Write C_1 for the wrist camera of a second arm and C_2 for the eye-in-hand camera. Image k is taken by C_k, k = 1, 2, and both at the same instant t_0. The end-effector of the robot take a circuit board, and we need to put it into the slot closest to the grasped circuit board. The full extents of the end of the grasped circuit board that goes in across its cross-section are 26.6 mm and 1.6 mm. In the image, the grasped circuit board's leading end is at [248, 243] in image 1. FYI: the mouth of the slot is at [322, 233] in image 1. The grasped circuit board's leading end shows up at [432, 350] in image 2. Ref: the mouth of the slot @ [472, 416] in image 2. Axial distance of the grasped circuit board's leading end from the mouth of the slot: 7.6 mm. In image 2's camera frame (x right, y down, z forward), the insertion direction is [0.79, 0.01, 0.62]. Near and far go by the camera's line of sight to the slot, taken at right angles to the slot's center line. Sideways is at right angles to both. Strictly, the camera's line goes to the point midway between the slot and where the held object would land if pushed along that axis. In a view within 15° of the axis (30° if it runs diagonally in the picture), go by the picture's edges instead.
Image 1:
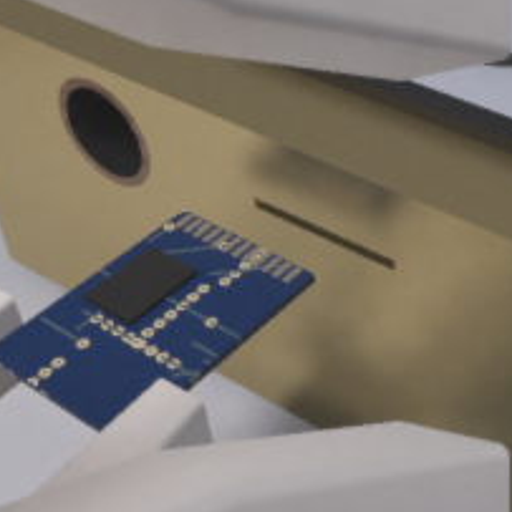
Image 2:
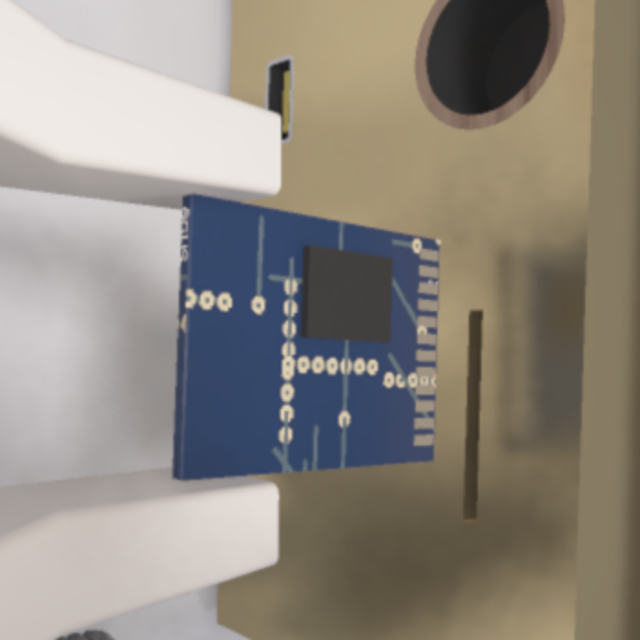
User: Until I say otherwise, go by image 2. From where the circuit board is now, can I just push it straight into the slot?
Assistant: No. Tilt the circuit board's rear end 2.1° toward the bottom of the picture, pivoting on its leading end. Shift the circuit board 8.4 mm toward the bottom of the picture. Then slide it straight in.
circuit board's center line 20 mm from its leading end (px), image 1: [151, 319]
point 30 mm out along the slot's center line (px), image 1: [186, 353]
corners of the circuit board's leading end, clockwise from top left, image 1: [185, 209], [315, 273], [316, 281], [186, 216]
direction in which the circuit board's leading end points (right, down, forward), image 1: [0.58, -0.53, 0.62]
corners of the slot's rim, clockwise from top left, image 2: [469, 309], [483, 309], [476, 524], [462, 521]
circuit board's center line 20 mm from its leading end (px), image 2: [315, 343]
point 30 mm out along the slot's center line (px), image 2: [301, 431]
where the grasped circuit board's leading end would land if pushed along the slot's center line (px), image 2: [469, 349]
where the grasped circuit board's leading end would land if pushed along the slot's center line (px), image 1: [280, 217]
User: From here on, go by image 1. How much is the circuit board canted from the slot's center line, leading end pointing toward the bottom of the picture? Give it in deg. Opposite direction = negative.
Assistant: +1.7
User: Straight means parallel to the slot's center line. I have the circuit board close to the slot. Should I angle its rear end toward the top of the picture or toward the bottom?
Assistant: Bottom
